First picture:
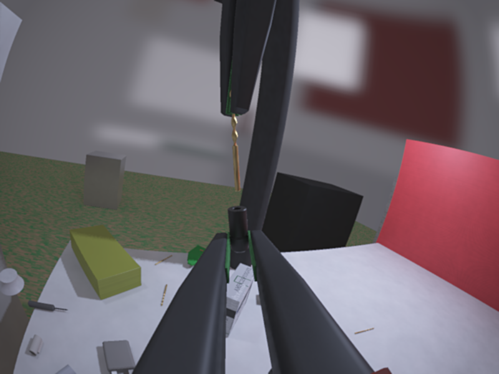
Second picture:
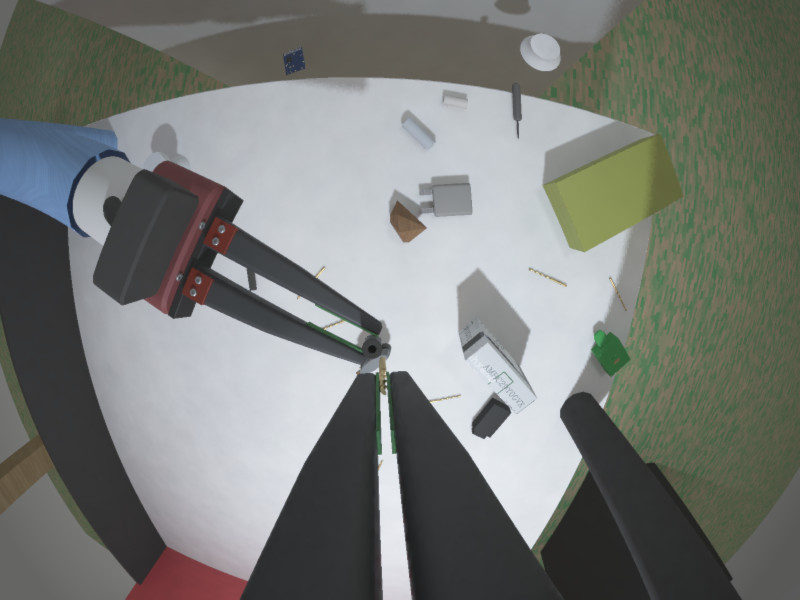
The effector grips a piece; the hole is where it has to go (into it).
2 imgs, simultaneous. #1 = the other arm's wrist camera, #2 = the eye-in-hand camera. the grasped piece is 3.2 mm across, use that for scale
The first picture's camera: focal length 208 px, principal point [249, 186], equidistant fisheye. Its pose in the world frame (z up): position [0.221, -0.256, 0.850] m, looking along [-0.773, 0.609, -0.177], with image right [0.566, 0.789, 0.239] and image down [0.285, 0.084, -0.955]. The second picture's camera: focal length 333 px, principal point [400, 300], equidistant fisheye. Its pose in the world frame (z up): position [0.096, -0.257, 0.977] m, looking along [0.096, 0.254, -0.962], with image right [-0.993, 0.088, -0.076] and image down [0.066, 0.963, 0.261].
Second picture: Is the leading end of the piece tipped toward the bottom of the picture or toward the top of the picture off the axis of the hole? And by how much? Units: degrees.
0 deg

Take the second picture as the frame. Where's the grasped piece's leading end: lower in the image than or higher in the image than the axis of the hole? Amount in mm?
lower, 4.0 mm
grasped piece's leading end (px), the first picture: [237, 190]
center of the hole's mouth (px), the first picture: [236, 208]
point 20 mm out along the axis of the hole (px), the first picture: [234, 173]
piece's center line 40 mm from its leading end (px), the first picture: [233, 122]
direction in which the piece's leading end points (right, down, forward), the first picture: [0.05, 0.98, 0.20]
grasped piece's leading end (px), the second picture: [382, 359]
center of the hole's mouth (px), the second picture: [372, 349]
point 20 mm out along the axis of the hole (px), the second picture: [371, 355]
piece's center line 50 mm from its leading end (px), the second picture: [383, 384]
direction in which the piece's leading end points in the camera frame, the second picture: [-0.06, 0.00, 1.00]
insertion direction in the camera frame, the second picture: [-0.06, 0.00, 1.00]
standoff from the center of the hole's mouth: 8.8 mm
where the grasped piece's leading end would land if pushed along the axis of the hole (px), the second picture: [382, 356]
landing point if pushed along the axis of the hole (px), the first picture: [238, 205]
